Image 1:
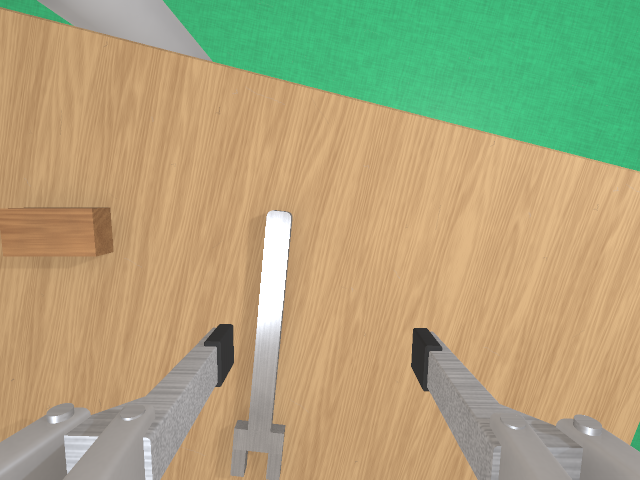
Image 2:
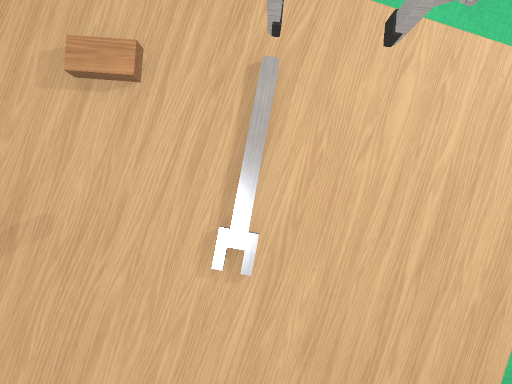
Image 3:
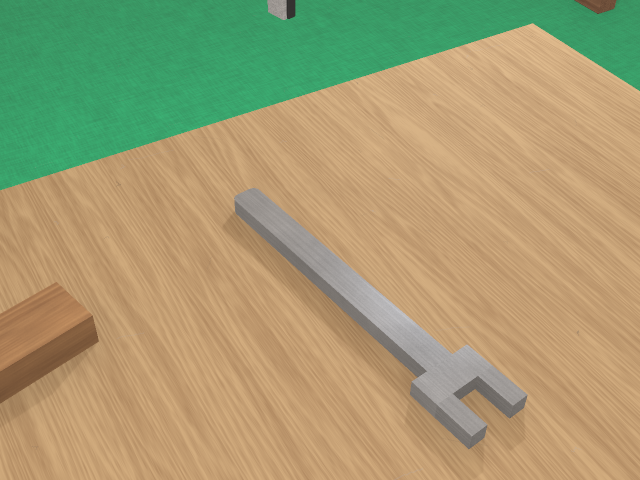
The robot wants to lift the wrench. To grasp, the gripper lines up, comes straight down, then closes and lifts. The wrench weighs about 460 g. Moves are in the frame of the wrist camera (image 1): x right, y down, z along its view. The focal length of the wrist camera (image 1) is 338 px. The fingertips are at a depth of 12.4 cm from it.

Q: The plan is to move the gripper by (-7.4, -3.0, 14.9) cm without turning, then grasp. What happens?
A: A finger hits the wrench on the way in.

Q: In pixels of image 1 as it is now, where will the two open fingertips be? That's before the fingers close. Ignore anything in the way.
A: (189, 249) and (269, 251)

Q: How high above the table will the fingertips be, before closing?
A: 0.9 cm

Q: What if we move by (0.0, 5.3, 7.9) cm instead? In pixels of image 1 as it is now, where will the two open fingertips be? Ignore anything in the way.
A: (267, 391) and (375, 393)

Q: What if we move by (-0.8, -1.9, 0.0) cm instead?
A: (212, 292) and (390, 296)
